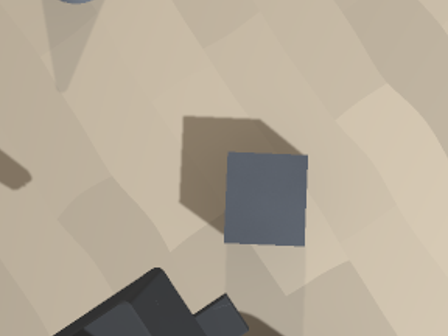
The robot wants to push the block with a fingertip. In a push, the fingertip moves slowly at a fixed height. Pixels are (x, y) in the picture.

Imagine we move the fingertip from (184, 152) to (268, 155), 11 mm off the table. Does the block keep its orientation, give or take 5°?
No.
